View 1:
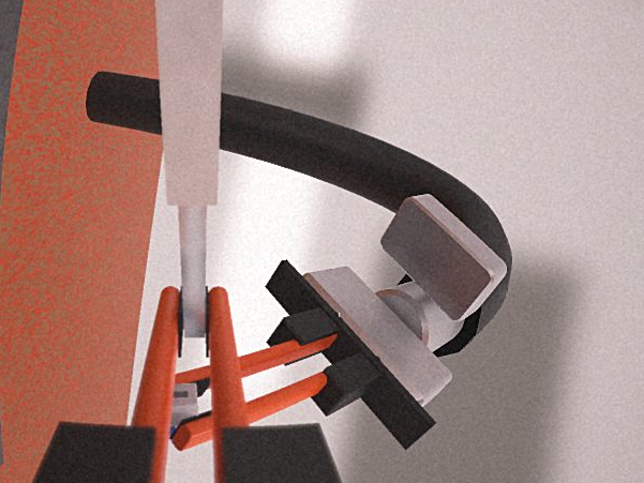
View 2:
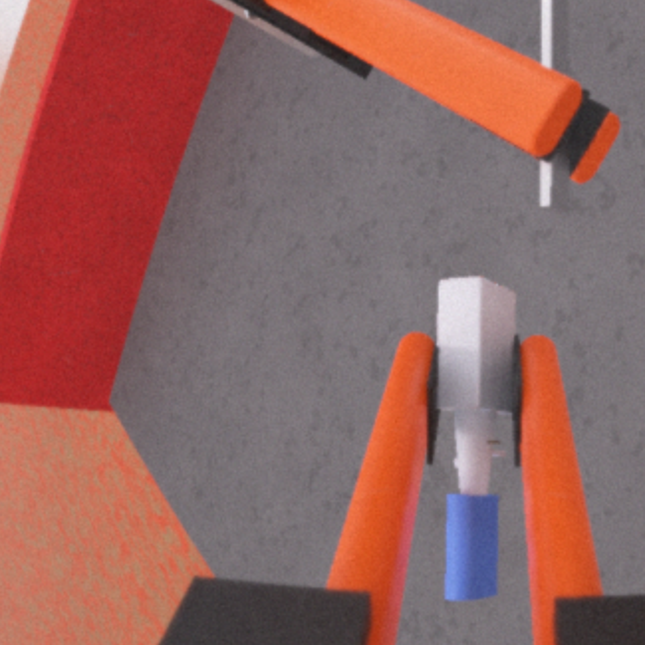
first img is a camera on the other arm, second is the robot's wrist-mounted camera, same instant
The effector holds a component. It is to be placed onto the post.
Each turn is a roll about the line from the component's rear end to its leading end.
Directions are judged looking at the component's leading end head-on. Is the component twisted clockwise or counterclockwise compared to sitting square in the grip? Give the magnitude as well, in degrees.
Clockwise, 27.8°
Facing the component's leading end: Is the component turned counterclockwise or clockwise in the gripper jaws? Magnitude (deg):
Clockwise, 27.8°
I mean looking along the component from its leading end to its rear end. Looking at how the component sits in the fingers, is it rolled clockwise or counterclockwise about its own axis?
Clockwise
